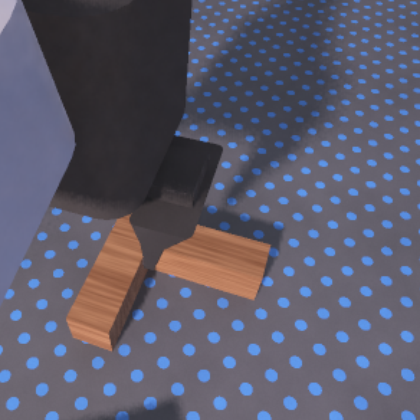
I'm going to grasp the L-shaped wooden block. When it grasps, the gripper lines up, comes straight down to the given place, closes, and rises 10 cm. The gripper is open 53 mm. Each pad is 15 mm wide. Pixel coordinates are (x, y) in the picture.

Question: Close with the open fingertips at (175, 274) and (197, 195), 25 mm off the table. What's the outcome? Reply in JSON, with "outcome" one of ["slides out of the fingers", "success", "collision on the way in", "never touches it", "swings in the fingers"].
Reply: {"outcome": "never touches it"}
